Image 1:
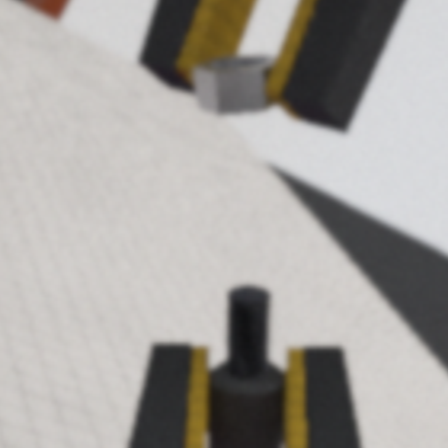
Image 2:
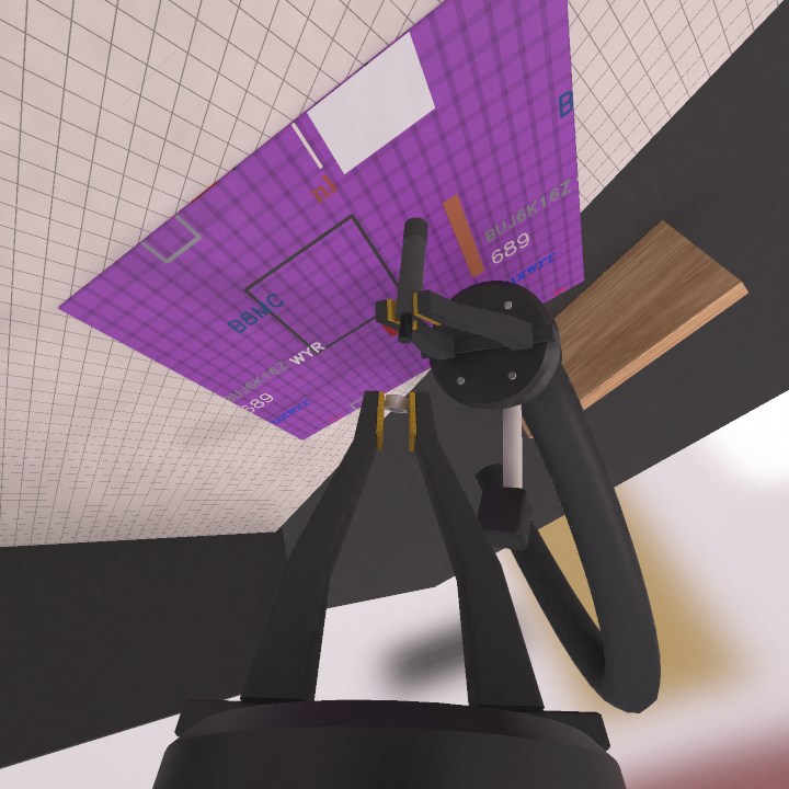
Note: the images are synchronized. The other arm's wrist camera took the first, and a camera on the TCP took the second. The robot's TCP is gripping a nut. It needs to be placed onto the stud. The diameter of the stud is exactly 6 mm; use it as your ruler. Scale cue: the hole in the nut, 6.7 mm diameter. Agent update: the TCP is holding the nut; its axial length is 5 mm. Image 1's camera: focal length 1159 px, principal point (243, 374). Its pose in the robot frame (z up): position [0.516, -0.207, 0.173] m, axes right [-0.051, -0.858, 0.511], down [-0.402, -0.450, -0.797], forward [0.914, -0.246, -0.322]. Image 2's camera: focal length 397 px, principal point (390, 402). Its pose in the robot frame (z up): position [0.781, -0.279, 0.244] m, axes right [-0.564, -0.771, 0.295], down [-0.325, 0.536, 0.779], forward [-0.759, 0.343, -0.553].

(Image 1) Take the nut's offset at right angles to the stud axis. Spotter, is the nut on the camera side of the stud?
Yes
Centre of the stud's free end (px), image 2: (404, 340)
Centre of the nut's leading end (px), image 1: (243, 105)
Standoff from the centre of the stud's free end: 24.7 mm
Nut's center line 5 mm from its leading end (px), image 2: (395, 409)
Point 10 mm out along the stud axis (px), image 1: (250, 219)
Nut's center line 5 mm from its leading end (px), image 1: (239, 63)
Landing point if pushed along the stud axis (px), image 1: (239, 296)
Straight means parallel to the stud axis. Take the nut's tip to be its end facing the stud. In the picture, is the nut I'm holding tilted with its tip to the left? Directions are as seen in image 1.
No
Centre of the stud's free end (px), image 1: (249, 292)
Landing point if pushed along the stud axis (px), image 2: (403, 342)
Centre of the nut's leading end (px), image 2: (398, 397)
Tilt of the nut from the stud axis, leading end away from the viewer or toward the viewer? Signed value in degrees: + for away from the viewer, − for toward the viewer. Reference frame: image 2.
-3
